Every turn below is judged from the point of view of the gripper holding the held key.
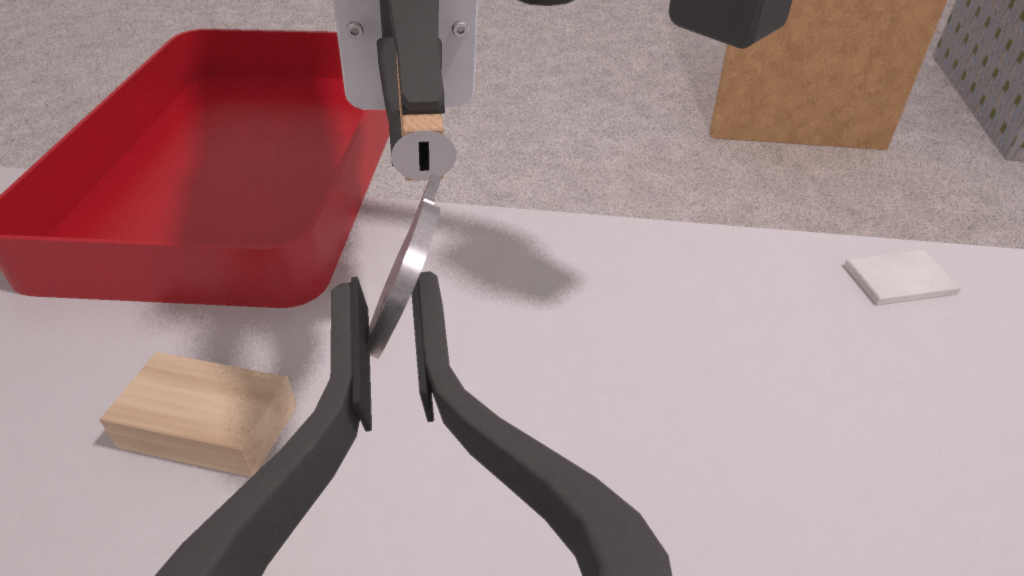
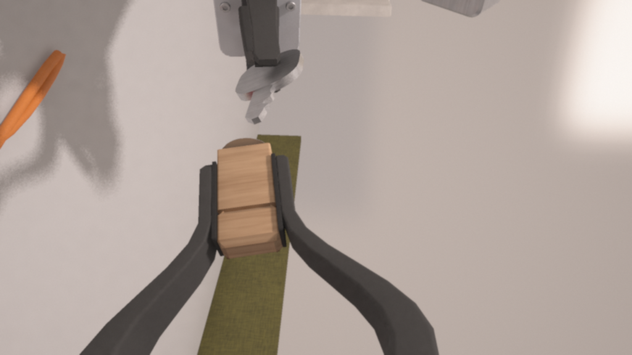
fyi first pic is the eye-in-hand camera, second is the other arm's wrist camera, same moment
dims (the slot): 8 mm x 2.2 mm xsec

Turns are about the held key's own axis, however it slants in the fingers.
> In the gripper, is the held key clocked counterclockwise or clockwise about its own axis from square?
clockwise
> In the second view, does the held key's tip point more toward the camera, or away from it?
toward
